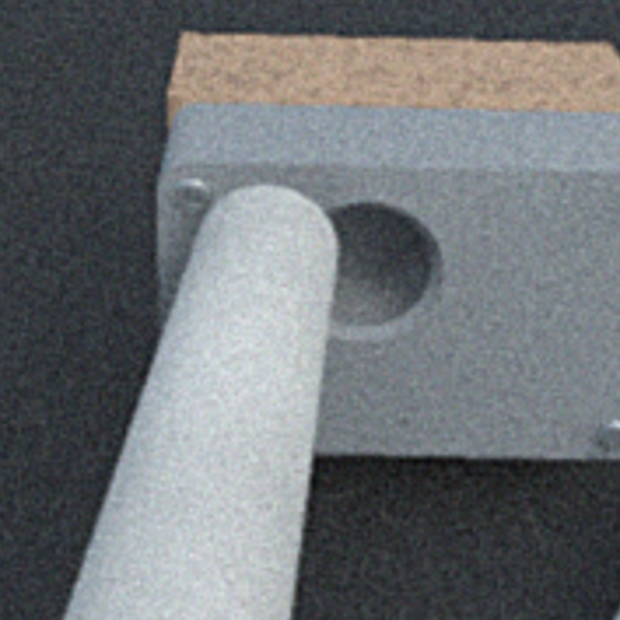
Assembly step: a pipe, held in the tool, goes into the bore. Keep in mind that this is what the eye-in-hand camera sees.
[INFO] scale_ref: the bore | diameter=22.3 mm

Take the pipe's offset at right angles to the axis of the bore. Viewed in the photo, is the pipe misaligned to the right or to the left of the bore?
Left
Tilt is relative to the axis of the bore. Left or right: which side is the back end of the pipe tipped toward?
Left
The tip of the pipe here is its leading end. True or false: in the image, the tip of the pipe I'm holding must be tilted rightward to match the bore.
False
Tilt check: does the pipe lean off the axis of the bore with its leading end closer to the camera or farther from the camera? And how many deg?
farther, 2 deg
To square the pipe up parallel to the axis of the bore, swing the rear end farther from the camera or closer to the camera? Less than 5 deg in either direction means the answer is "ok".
ok
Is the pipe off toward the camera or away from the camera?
toward the camera
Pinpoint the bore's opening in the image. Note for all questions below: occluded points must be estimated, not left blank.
(364, 273)
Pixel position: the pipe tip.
(267, 250)
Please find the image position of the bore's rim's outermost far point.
(364, 332)
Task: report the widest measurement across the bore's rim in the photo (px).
137 px
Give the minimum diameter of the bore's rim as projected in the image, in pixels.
120 px
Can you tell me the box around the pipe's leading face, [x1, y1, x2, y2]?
[198, 186, 337, 312]
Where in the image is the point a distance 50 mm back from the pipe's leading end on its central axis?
(225, 425)
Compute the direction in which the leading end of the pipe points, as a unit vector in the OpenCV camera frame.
[0.08, -0.36, 0.93]
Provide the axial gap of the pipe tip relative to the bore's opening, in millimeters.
6 mm
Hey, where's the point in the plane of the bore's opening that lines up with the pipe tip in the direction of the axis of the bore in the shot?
(268, 232)
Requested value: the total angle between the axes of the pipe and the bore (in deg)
5 deg
